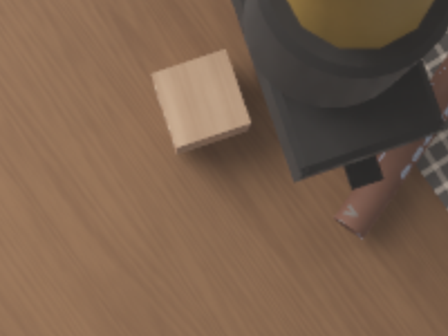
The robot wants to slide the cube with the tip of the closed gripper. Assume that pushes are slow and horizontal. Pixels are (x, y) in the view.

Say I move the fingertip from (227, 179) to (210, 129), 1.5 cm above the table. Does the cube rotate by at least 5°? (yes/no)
no

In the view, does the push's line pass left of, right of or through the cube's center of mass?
Through it

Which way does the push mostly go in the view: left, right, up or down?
up
